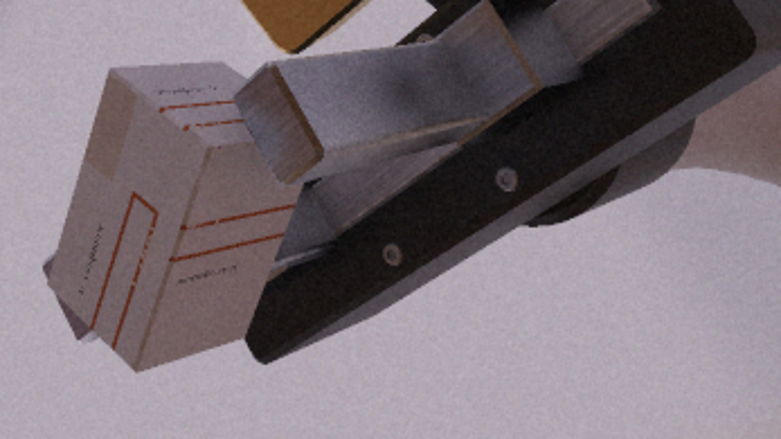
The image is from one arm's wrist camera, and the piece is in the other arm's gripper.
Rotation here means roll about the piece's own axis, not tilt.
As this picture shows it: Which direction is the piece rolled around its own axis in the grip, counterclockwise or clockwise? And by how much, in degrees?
30° counterclockwise

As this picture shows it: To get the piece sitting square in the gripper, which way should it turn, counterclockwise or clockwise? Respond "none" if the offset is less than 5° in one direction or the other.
Clockwise
